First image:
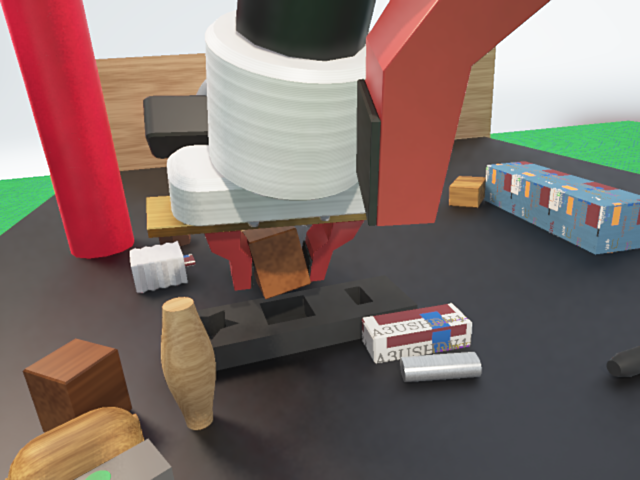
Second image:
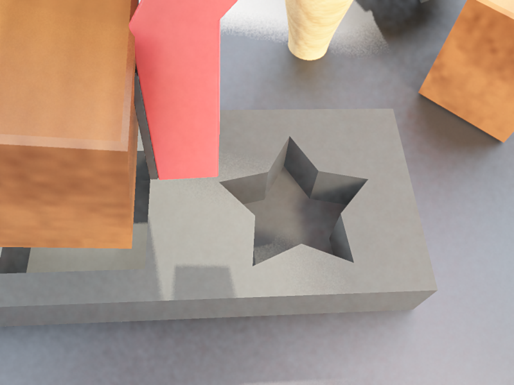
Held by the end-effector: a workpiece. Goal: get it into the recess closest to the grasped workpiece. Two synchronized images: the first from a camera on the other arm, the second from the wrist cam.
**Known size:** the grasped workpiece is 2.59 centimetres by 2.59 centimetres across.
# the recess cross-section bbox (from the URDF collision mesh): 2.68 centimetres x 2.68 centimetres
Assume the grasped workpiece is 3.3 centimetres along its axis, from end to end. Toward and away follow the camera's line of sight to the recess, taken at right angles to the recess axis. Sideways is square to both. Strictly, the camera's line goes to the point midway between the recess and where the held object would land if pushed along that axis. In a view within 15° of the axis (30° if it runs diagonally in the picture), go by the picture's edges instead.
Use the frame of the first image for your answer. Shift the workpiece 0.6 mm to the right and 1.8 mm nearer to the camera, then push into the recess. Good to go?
Not yet. Tilt the workpiece's top 10° to the right, pivoting on its lower end. Then make that move, and push it straight in.

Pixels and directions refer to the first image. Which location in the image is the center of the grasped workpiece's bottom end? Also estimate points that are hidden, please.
(283, 283)

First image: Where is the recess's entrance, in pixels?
(286, 309)

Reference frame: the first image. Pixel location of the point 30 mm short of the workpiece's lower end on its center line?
(269, 234)

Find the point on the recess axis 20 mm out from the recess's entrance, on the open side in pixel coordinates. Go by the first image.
(283, 277)

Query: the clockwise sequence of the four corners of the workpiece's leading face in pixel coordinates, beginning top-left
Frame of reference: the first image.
(258, 283), (298, 270), (309, 284), (266, 299)

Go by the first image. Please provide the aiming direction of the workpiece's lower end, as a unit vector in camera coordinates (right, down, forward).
[0.23, 0.91, 0.34]

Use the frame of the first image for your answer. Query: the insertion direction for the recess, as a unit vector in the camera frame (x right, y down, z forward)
[0.06, 0.93, 0.36]

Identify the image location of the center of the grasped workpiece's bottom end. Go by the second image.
(56, 176)

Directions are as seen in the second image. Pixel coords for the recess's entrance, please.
(80, 207)

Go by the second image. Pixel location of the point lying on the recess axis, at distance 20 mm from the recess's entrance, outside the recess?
(47, 150)

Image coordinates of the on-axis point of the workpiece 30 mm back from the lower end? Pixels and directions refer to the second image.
(16, 56)

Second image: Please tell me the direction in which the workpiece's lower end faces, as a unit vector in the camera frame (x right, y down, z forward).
[-0.22, 0.43, 0.88]

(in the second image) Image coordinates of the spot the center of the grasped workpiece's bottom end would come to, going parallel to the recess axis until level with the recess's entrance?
(80, 215)

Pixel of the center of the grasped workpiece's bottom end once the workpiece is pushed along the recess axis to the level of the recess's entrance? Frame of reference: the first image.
(285, 307)

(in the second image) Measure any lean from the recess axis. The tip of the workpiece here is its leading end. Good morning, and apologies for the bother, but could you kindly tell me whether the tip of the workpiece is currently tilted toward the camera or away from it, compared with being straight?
Away

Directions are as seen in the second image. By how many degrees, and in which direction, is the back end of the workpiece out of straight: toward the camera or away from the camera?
8°, toward the camera
